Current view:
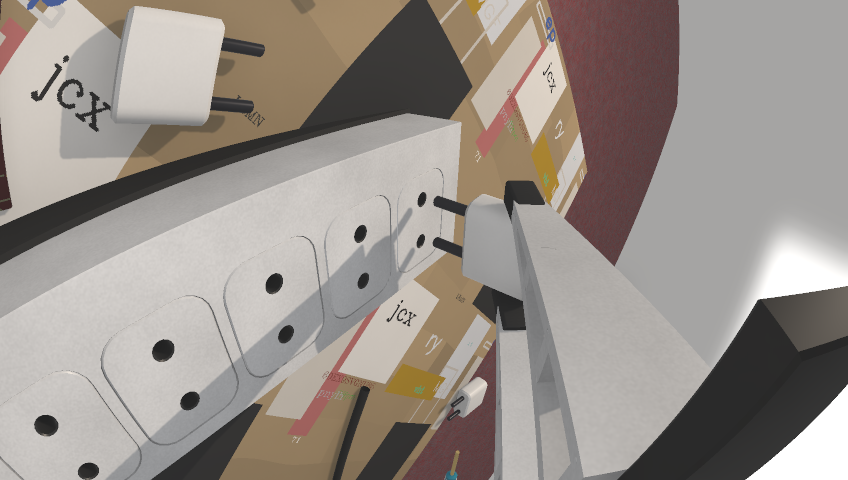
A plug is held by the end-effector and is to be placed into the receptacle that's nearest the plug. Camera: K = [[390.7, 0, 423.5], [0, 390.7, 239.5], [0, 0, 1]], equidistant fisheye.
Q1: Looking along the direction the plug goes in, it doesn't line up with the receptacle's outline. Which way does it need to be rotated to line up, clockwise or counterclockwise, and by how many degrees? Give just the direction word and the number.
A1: clockwise 5

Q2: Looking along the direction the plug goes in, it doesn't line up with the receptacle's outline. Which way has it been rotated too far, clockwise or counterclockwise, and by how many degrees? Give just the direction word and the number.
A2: counterclockwise 5

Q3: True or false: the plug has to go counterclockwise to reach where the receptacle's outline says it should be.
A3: False.

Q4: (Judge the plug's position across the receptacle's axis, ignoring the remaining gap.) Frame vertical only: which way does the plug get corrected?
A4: Toward the bottom

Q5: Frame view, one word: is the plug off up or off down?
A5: up

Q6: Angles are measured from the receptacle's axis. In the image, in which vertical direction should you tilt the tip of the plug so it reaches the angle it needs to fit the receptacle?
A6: Down

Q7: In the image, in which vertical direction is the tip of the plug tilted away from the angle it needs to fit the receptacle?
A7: Up

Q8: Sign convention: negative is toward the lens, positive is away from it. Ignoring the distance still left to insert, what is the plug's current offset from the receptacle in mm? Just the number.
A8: -2

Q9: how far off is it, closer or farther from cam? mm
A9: closer, 2 mm

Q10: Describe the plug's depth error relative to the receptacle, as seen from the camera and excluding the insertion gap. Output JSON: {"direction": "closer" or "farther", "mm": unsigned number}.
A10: {"direction": "closer", "mm": 2}
